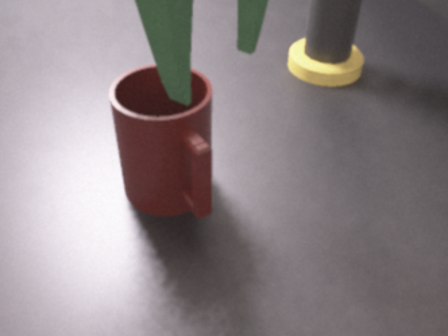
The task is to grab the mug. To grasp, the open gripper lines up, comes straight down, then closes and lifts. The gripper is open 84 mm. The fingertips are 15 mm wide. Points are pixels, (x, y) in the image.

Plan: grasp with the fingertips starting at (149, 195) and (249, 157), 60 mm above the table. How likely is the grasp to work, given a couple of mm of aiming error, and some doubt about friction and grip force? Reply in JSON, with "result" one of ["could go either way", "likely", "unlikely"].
{"result": "likely"}
